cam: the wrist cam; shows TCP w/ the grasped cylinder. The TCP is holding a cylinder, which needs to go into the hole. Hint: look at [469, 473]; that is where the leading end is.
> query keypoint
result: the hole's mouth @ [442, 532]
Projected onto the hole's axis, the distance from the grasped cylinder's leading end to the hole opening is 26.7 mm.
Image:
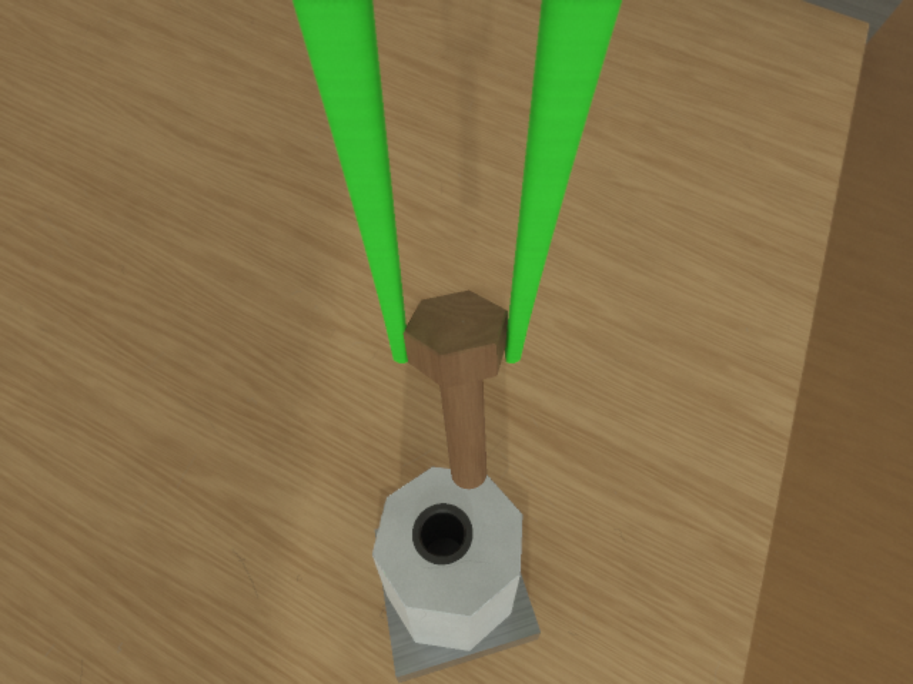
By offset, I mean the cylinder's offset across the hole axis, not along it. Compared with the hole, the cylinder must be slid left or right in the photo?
Left
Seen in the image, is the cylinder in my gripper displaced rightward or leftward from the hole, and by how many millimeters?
Rightward, 10.5 mm
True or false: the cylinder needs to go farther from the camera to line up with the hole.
False
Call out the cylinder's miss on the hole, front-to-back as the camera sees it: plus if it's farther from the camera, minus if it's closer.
+10.1 mm
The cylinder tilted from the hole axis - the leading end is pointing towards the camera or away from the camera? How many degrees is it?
4° towards
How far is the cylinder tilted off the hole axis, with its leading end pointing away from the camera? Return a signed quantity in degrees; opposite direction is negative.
-4
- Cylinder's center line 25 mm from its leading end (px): [465, 430]
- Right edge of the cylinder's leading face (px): [486, 472]
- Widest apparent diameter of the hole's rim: 44 px
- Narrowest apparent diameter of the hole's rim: 43 px
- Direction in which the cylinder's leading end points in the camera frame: [0.07, 0.75, 0.66]
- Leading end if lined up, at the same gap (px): [440, 500]
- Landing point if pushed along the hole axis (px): [468, 506]
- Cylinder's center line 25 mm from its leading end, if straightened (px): [469, 434]
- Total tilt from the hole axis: 5°
